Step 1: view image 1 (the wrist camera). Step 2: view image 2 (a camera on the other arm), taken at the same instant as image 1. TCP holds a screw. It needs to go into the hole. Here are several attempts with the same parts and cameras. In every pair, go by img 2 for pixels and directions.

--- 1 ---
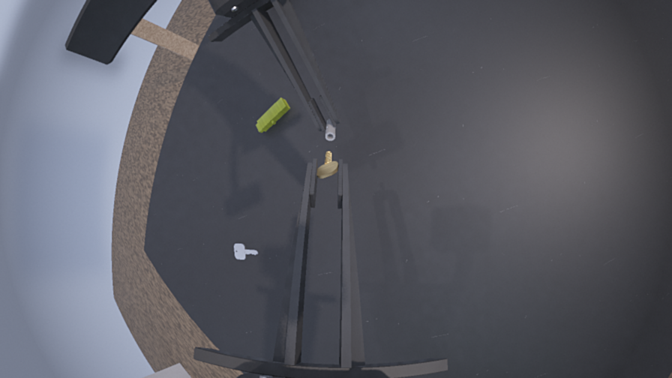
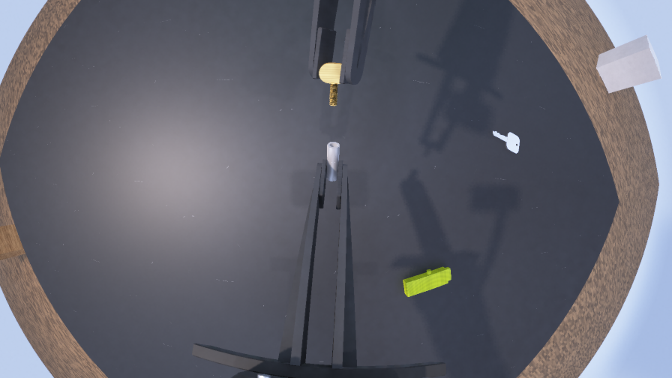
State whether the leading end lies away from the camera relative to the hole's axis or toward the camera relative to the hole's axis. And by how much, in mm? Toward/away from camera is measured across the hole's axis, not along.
Toward, 1.8 mm

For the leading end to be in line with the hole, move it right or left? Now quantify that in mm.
Right, 0.9 mm

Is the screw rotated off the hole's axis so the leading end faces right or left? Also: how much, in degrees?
0°
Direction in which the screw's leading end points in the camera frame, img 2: [-0.04, 0.76, 0.65]

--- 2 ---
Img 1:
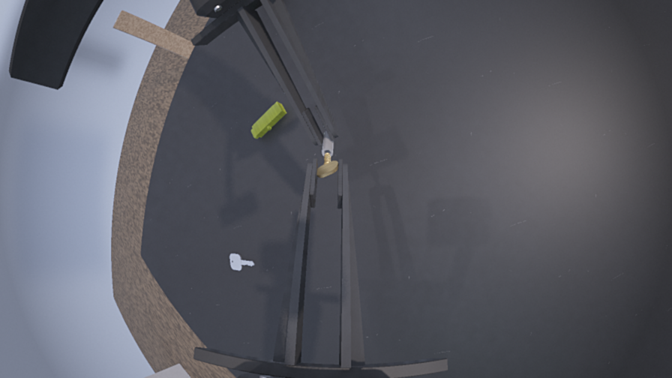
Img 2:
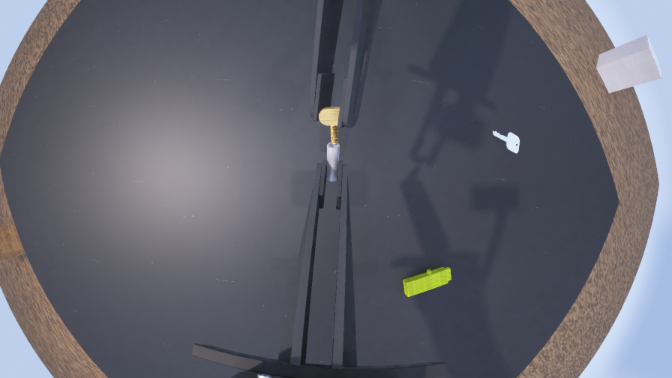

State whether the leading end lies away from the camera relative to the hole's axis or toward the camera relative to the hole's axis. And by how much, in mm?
Away, 1.1 mm

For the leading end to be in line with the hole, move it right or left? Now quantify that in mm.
Left, 0.7 mm

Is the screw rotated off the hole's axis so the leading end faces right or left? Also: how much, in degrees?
Right, 6°
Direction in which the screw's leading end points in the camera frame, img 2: [0.06, 0.72, 0.70]

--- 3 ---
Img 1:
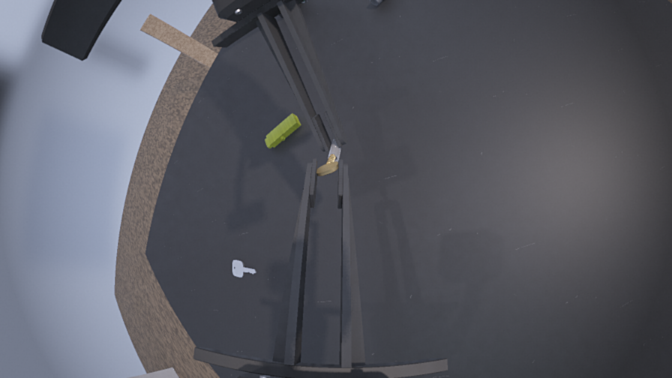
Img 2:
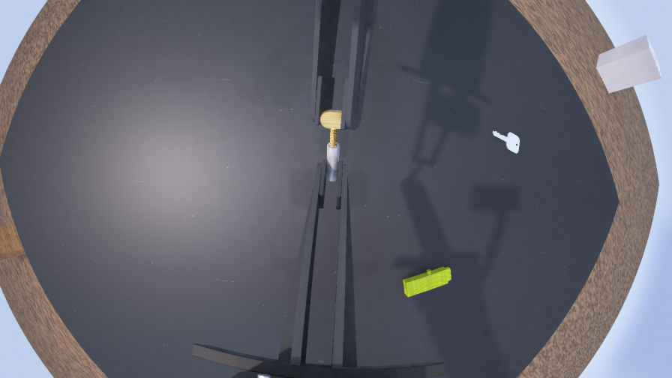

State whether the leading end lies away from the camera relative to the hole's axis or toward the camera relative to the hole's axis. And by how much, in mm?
Toward, 1.5 mm

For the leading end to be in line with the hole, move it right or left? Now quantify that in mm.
Right, 0.2 mm

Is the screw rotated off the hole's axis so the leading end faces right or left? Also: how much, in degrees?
Left, 1°
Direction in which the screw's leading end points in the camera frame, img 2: [-0.05, 0.69, 0.72]

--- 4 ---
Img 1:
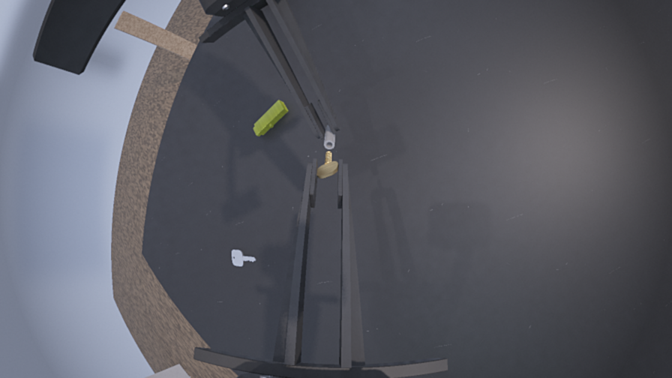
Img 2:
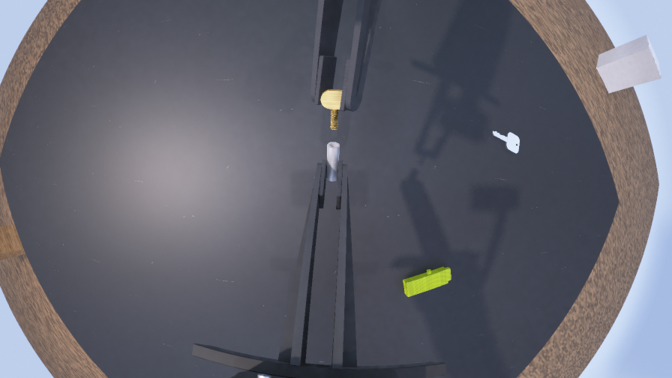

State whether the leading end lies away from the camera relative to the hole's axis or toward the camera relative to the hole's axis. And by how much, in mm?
0.0 mm

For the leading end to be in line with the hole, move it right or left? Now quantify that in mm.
0.0 mm

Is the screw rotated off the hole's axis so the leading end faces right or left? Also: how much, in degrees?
0°
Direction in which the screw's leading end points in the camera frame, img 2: [-0.04, 0.76, 0.65]
